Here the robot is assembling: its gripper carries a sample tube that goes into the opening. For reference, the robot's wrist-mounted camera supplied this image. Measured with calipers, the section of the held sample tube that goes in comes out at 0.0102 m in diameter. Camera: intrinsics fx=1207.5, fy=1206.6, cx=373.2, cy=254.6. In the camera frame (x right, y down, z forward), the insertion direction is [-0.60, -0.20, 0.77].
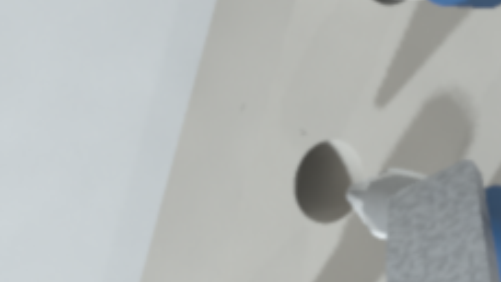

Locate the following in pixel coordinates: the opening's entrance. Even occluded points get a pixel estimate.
(329, 182)

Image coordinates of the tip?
(353, 192)

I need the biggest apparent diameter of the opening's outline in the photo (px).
85 px

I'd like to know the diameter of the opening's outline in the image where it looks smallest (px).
68 px

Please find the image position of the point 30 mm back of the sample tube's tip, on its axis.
(489, 230)

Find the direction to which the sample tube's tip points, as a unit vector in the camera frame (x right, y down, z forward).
[-0.60, -0.20, 0.77]

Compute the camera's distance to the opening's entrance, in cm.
18.5 cm

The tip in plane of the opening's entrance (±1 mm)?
no

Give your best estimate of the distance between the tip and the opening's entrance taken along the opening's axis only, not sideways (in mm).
7.0 mm

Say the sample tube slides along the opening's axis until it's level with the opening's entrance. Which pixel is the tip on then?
(326, 185)

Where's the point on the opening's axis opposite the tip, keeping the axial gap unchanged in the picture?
(356, 189)

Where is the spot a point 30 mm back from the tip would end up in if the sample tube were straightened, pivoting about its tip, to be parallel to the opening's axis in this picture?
(489, 230)

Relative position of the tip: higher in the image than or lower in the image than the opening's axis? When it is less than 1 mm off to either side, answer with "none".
none

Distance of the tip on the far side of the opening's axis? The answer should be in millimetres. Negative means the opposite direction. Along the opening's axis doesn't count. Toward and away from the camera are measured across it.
-0.3

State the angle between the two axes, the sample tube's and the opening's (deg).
0 degrees
